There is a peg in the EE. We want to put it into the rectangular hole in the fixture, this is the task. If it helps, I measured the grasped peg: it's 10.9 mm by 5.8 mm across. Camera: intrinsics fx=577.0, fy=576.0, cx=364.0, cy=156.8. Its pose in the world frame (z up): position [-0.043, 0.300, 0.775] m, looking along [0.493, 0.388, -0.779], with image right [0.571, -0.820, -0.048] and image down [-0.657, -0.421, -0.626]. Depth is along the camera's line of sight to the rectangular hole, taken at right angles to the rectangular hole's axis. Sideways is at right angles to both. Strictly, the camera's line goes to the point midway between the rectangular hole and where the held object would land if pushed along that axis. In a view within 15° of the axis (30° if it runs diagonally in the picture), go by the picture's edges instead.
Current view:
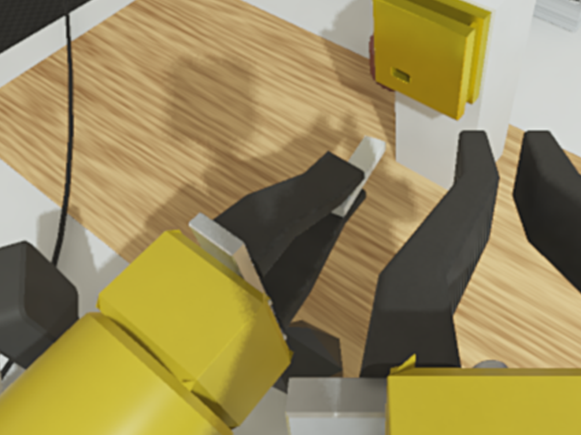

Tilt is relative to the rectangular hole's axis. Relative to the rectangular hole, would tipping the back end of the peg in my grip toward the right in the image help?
No

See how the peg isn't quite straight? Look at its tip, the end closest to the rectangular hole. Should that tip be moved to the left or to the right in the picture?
Right

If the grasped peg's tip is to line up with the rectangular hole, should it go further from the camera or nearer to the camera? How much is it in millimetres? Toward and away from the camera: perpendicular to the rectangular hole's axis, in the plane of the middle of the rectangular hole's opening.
Nearer, 1 mm

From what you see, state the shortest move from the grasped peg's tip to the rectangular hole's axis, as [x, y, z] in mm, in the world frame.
[0.6, 12.2, 7.9]

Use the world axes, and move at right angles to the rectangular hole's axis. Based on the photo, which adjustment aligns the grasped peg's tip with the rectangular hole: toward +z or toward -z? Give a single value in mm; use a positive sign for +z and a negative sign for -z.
8

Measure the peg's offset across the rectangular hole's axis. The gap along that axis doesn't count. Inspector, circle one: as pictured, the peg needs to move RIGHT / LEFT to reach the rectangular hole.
Left

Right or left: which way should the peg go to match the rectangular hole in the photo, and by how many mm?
Left, 15 mm

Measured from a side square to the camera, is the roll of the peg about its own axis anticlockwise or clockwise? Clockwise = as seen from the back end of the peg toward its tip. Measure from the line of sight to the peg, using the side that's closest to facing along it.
Anticlockwise

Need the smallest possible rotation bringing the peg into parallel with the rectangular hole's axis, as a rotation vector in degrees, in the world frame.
[0, -7, -13]
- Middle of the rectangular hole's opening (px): (400, 75)
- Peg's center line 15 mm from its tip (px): (361, 163)
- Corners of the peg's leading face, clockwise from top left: (364, 135), (385, 142), (385, 150), (364, 143)
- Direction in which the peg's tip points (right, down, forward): [0.42, -0.65, 0.64]
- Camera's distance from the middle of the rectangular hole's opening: 29.5 cm
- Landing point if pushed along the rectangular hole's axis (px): (420, 96)
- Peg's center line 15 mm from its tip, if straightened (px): (355, 163)
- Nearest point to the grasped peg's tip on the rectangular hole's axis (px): (354, 121)
